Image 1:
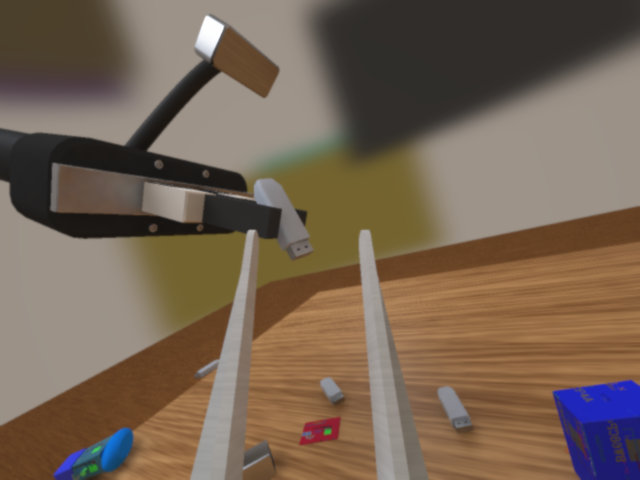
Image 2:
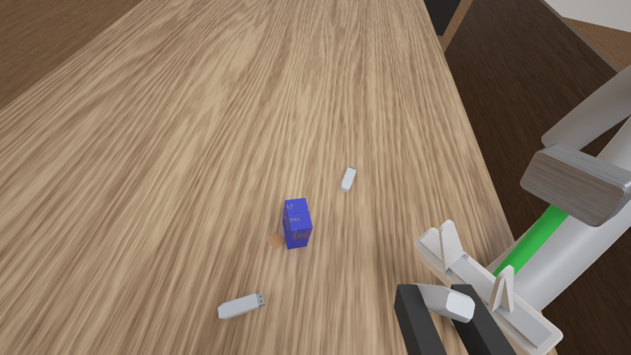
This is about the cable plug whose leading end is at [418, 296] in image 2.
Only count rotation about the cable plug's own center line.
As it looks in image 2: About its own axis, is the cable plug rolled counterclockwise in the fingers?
no
